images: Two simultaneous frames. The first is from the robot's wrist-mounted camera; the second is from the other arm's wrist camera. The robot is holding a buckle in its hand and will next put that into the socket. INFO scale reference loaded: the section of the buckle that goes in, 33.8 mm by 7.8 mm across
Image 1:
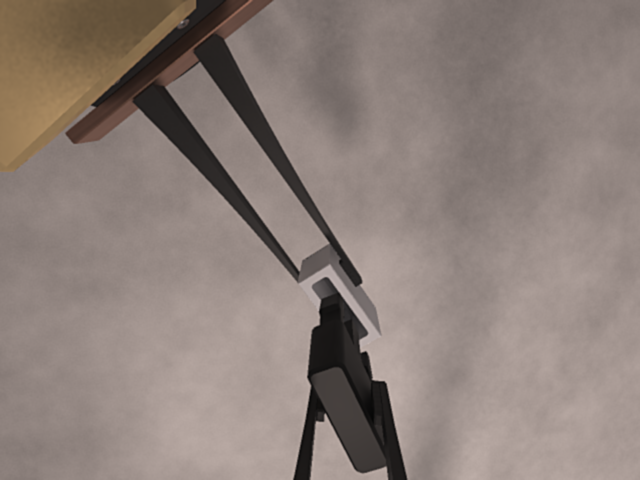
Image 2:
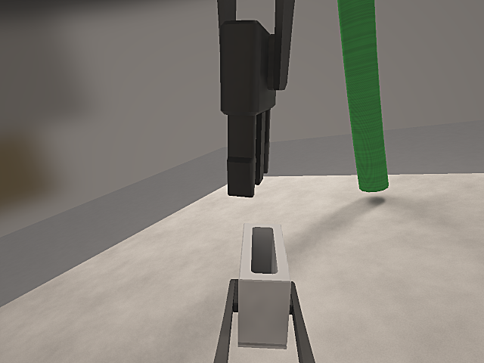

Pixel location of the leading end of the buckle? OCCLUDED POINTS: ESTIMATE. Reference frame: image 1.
(345, 329)
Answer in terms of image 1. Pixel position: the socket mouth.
(340, 310)
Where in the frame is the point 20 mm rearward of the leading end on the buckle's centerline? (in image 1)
(347, 361)
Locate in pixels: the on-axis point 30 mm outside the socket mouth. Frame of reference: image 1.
(341, 349)
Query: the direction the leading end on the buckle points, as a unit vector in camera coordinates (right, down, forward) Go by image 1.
[0.03, -0.32, 0.95]
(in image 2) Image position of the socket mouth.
(263, 247)
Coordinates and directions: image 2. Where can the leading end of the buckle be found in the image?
(250, 181)
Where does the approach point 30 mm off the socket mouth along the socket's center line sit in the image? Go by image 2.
(266, 172)
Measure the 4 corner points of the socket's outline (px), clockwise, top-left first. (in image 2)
(252, 226), (272, 227), (278, 274), (250, 273)
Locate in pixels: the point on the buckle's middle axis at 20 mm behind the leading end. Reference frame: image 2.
(251, 123)
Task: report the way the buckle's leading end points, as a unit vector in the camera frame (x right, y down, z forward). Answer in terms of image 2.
[-0.01, 0.96, 0.29]
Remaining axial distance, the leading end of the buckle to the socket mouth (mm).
28.2 mm
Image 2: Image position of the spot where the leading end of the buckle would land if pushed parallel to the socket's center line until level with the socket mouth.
(248, 254)
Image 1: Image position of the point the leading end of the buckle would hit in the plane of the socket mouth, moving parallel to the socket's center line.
(343, 295)
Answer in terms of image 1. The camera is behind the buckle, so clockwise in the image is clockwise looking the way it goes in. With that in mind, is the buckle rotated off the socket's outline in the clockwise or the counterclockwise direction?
It's rotated off in the clockwise direction.
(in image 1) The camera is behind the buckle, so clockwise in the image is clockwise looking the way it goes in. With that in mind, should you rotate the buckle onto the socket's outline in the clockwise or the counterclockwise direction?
Rotate it in the counterclockwise direction.
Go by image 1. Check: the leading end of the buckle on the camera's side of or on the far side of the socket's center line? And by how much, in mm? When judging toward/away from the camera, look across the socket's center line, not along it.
7.6 mm to the camera's side
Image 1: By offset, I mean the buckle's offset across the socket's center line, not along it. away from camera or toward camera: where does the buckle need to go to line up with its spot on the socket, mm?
away from camera, 7.6 mm
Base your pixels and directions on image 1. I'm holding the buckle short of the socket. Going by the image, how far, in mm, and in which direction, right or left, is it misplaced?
1.8 mm, right
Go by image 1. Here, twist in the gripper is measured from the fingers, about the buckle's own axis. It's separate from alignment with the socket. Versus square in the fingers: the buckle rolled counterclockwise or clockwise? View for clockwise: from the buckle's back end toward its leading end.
counterclockwise
